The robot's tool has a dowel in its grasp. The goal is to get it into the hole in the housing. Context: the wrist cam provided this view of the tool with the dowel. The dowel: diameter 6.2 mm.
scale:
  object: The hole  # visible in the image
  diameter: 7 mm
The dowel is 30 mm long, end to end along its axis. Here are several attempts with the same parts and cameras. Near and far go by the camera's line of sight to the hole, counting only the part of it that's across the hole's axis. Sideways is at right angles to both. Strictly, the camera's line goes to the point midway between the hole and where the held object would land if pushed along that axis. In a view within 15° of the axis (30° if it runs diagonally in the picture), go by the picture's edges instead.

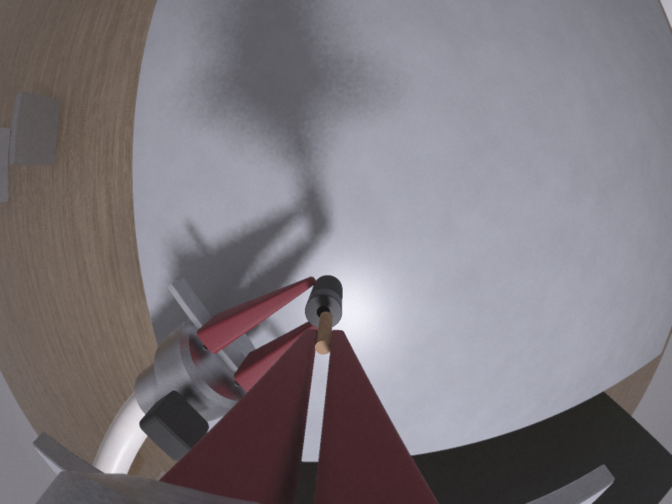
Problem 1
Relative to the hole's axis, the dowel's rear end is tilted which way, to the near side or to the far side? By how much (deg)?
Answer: 1 degree to the far side
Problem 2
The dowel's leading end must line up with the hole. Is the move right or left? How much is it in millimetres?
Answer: 1.8 mm left
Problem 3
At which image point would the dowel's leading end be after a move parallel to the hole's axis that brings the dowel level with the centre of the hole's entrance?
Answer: [327, 312]

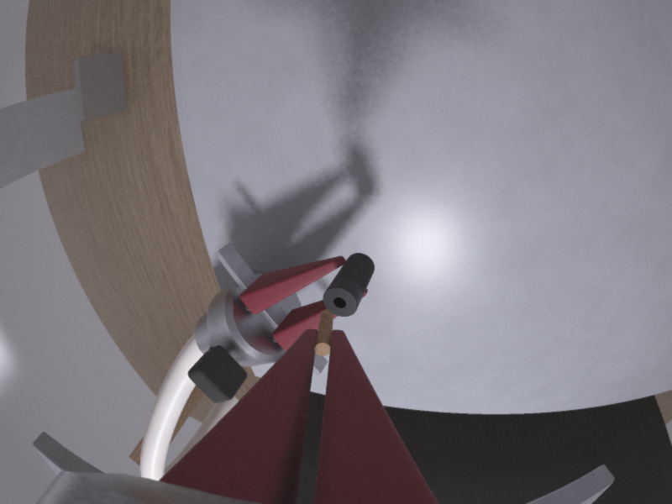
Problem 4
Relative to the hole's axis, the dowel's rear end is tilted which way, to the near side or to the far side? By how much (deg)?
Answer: 19 degrees to the near side
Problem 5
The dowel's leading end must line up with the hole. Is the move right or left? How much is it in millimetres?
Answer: 2.3 mm right
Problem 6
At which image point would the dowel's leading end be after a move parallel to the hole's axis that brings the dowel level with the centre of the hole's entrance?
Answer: [336, 299]
